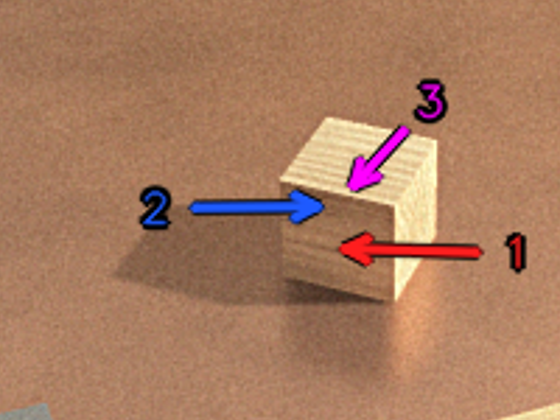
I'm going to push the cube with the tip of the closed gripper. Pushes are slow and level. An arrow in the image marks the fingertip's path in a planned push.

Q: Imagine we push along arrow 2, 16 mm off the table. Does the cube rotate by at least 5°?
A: No

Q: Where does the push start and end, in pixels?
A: From [194, 207] to [317, 206]
